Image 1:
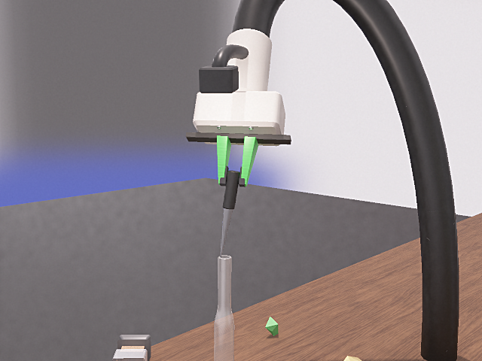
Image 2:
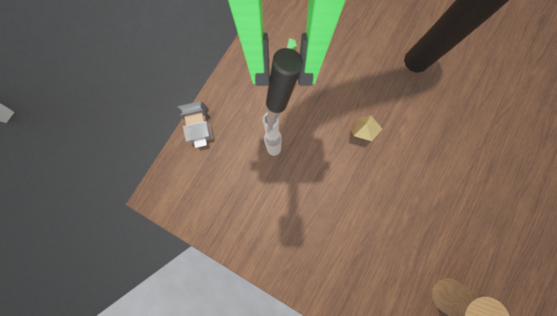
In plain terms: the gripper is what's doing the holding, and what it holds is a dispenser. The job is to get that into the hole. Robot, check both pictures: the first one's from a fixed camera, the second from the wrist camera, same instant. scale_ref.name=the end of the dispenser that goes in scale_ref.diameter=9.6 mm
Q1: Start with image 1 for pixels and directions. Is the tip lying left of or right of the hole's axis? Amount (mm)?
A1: Left, 5 mm

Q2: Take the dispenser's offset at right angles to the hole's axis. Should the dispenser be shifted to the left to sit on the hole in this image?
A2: No

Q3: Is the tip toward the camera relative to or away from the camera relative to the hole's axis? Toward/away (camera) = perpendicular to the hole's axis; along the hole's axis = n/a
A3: Toward

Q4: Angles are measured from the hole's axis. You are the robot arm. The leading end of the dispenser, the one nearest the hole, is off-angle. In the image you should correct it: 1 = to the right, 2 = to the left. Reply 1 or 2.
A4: 1

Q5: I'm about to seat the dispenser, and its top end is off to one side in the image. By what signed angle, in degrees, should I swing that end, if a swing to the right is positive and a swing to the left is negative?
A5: -9°

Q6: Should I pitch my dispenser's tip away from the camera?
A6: Yes.
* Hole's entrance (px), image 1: (224, 257)
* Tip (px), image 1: (220, 257)
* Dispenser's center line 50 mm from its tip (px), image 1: (227, 211)
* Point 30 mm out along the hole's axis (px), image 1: (225, 229)
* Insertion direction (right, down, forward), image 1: [-0.01, 0.99, 0.15]
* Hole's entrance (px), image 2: (270, 119)
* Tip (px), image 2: (268, 132)
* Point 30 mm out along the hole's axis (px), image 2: (269, 106)
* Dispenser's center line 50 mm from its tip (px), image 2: (275, 106)
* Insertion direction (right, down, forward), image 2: [0.00, 0.12, 0.99]
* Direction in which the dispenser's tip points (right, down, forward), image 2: [-0.14, 0.20, 0.97]
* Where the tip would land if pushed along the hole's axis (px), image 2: (268, 132)
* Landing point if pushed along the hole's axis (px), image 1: (220, 260)

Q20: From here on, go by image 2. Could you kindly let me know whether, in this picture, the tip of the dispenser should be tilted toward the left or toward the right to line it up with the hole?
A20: The tip should be tilted toward the right.
